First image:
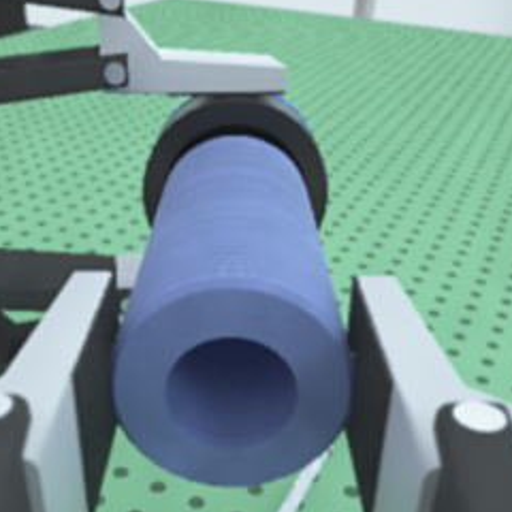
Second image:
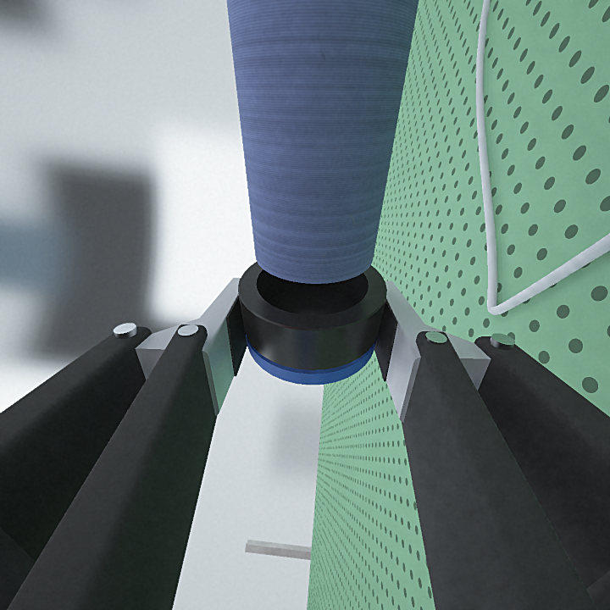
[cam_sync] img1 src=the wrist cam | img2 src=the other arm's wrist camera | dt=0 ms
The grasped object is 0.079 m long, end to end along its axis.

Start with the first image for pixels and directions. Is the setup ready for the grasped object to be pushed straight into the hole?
Yes. It's lined up and straight, so slide it straight in.
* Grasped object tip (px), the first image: (234, 210)
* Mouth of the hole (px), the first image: (234, 197)
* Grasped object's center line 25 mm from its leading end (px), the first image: (233, 249)
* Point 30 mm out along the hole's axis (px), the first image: (234, 239)
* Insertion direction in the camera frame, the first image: [0.03, -0.50, 0.86]
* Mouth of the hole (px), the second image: (312, 280)
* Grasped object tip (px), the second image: (313, 251)
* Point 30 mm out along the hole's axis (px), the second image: (314, 177)
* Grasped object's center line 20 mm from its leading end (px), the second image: (316, 178)
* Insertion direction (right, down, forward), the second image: [-0.01, 0.79, 0.61]
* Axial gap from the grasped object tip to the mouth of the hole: 9.8 mm
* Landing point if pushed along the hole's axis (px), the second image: (313, 280)
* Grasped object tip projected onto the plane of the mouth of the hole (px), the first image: (234, 198)
